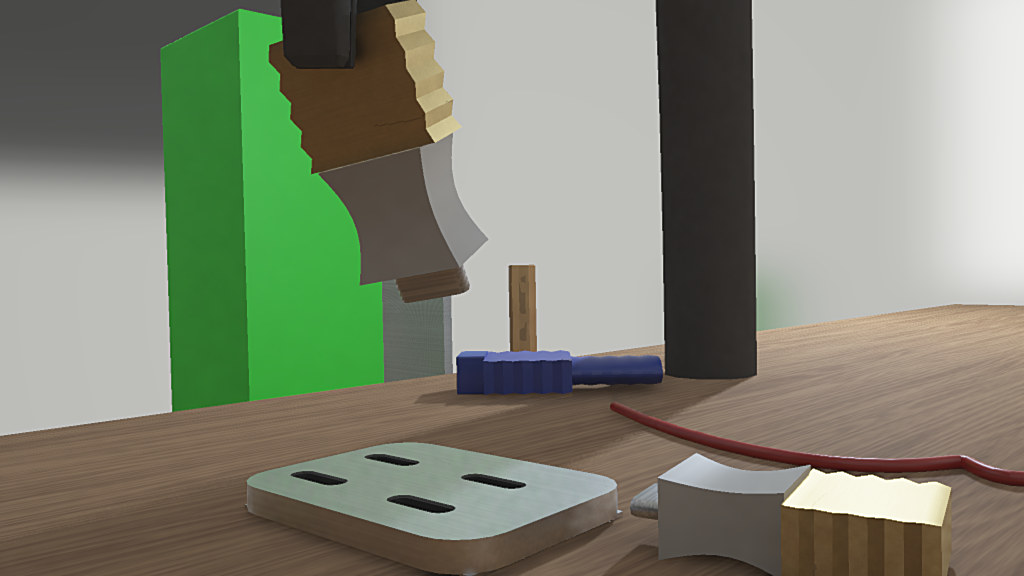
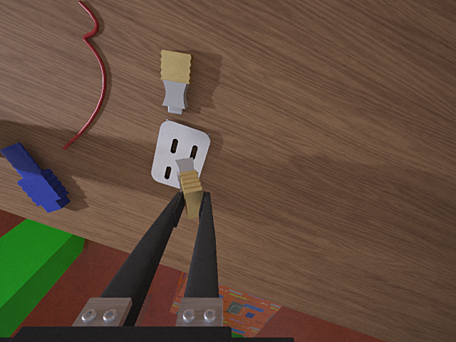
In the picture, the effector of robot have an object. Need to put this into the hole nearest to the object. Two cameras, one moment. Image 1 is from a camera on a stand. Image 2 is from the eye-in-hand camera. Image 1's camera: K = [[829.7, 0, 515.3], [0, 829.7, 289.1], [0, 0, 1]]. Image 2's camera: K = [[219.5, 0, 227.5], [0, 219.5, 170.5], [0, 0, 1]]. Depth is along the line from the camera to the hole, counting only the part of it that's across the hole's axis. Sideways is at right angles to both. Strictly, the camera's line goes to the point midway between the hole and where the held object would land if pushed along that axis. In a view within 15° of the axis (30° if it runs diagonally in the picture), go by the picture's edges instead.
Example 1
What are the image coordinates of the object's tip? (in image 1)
[436, 295]

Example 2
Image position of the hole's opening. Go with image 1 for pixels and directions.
[420, 503]

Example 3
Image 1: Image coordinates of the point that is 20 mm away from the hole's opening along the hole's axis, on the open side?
[418, 420]

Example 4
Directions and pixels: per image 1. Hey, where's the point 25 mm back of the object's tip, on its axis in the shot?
[401, 194]

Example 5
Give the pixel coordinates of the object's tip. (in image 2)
[184, 165]

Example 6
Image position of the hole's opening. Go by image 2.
[193, 152]

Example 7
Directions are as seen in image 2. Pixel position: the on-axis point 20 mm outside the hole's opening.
[190, 158]

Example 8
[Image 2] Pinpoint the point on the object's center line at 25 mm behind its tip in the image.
[187, 178]

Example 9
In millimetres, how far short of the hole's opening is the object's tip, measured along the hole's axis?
49.7 mm

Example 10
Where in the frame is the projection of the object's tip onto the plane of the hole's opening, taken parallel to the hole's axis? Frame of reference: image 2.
[193, 148]

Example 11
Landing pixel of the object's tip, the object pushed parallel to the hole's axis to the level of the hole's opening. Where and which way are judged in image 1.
[441, 505]

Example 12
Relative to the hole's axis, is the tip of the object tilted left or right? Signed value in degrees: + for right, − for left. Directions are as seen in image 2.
-22

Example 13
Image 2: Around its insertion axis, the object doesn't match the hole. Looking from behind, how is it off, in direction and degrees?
Counter-clockwise by 19°

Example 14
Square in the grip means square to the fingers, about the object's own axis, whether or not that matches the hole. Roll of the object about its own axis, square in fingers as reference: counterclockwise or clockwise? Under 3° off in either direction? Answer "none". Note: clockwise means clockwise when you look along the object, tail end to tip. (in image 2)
none

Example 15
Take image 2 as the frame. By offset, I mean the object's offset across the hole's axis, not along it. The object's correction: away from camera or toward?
Away from the camera.

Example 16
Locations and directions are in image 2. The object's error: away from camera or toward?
Toward the camera.

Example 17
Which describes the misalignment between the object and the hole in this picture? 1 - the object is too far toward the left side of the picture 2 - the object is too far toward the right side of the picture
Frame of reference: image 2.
1
